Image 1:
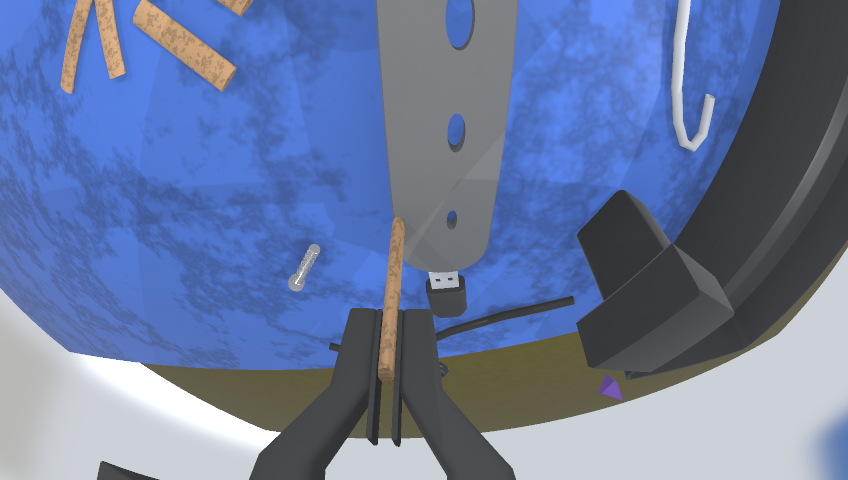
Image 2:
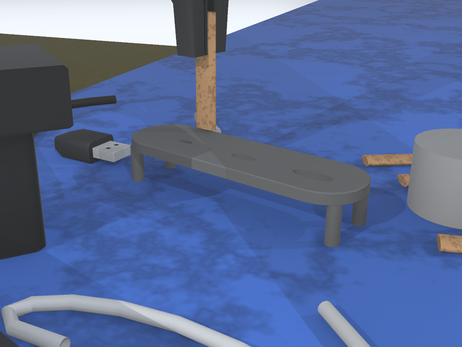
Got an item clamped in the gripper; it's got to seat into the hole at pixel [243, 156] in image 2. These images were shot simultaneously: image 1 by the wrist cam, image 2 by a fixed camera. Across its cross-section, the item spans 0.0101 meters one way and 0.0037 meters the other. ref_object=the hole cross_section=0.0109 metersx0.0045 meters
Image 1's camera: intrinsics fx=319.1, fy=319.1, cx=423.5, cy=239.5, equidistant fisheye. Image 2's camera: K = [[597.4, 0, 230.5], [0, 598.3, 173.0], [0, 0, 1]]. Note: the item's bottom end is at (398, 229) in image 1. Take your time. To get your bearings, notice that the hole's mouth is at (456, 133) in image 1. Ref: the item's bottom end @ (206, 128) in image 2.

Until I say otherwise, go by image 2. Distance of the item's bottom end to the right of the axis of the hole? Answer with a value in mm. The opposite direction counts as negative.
-14.5
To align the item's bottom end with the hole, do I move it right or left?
Right
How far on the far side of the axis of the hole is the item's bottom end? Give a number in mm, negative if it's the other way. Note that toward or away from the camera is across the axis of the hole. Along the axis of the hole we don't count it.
32.1
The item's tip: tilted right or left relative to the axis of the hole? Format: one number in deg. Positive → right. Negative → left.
0
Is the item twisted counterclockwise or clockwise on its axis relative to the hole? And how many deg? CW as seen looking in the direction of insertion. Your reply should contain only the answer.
1 deg clockwise
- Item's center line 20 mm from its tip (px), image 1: (393, 281)
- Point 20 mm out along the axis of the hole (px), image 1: (464, 177)
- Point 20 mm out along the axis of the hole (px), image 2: (244, 103)
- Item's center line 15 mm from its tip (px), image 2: (205, 92)
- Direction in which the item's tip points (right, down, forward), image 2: [-0.01, 0.93, 0.36]
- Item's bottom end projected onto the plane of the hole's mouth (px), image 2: (206, 130)
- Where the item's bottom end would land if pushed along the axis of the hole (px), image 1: (398, 227)
